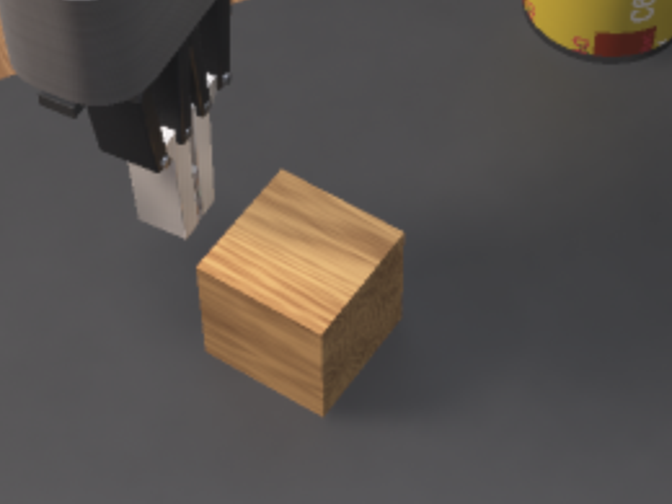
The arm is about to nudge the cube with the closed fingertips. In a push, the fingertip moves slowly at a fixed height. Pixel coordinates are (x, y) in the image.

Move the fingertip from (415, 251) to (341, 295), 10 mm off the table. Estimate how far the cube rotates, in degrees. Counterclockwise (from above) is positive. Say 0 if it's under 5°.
0
